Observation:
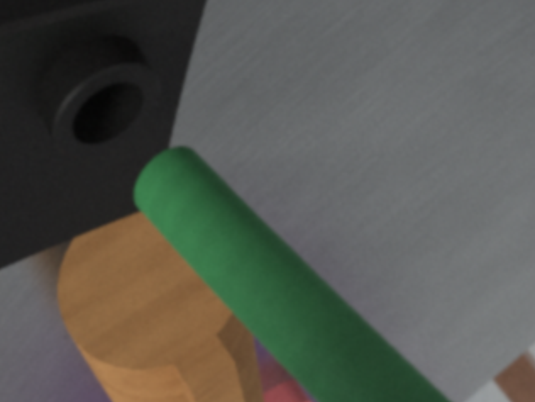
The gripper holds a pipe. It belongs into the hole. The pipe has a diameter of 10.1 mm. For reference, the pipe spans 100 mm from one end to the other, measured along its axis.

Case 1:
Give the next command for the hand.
Swing the pipe's rear end 8° left and 7° away from the camera, pivoting on its leading end. Move the pipe 2 mm left and 4 mm toward the camera. Then guide it straight in.
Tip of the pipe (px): (167, 180)
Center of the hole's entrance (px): (108, 113)
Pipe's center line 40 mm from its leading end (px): (369, 388)
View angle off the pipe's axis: 51°
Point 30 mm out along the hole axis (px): (215, 287)
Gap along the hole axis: 12 mm
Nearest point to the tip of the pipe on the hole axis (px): (145, 176)
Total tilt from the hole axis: 11°
